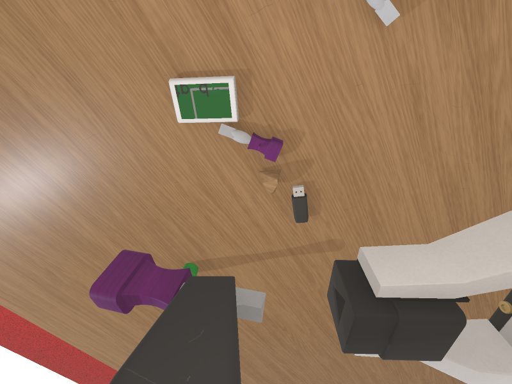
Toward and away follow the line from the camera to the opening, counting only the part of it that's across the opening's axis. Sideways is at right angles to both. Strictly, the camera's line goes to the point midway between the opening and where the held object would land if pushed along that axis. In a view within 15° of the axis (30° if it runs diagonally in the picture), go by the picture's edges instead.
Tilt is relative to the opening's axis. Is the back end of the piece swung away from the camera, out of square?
Yes
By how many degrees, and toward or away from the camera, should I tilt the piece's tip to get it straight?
7.6 degrees, away from the camera.
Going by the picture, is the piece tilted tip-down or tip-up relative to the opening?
tip-down
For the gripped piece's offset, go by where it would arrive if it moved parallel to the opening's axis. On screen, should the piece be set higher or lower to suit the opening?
higher
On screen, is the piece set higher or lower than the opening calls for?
lower
